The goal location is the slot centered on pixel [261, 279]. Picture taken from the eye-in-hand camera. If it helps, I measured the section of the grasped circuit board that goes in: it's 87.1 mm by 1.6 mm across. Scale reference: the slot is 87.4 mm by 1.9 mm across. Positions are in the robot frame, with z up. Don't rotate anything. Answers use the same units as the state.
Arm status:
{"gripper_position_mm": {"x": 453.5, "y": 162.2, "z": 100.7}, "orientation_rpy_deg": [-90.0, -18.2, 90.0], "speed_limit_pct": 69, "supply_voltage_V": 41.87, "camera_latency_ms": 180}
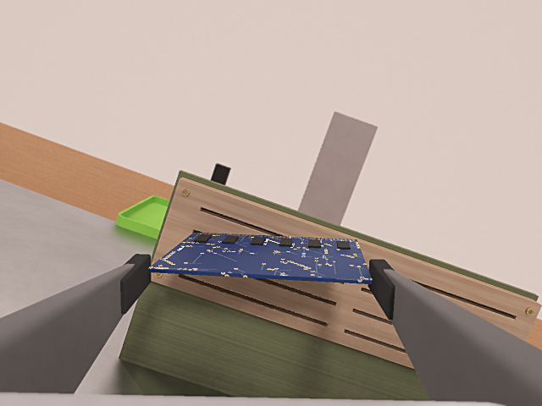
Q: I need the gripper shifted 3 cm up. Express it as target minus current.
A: {"x": 0.0, "y": 0.0, "z": 30.0}
